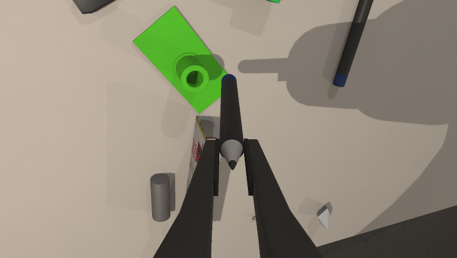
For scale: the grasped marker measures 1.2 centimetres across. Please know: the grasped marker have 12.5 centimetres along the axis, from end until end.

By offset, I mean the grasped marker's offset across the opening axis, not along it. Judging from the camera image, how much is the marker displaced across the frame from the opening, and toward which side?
25.8 mm toward the right
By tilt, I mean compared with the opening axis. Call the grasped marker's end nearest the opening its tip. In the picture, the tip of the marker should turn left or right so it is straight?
left
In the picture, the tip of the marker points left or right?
right
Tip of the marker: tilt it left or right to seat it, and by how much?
Left by 15°
